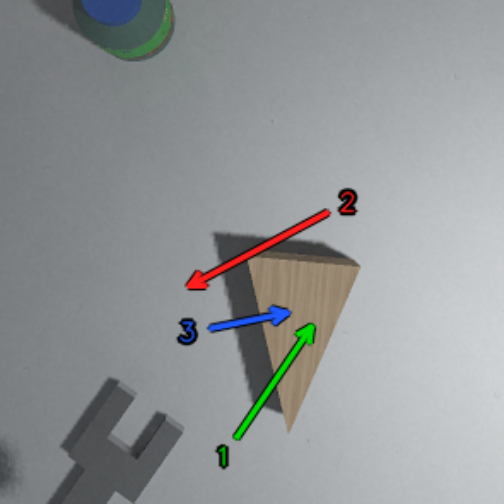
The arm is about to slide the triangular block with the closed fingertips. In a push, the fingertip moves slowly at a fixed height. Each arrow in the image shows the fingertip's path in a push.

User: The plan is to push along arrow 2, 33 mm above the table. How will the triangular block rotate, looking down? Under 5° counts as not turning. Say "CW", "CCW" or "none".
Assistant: CCW
